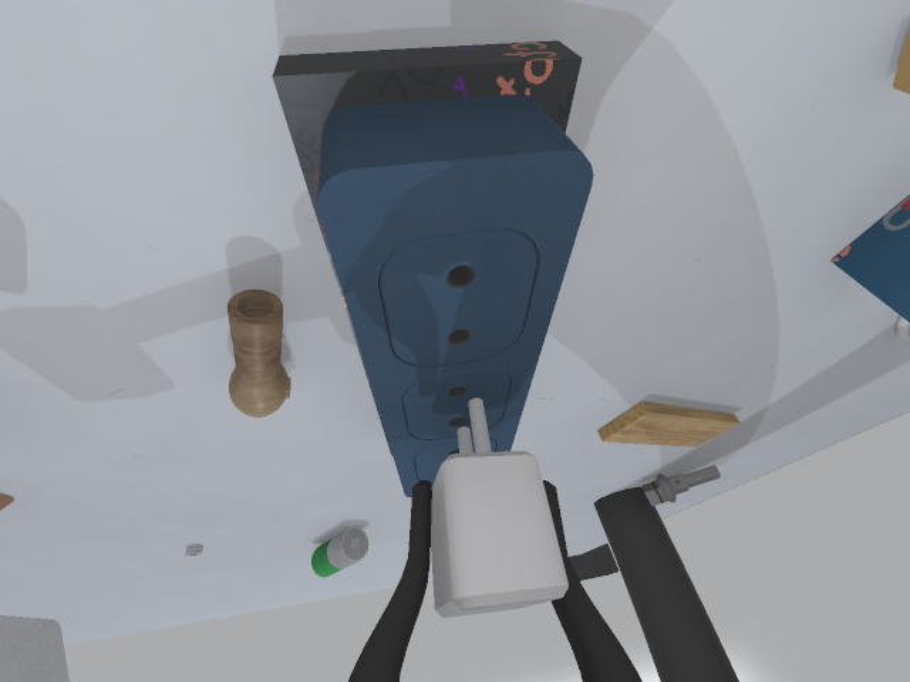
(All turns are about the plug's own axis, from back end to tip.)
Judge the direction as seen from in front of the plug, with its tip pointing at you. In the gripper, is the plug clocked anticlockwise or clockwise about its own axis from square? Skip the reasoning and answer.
Anticlockwise
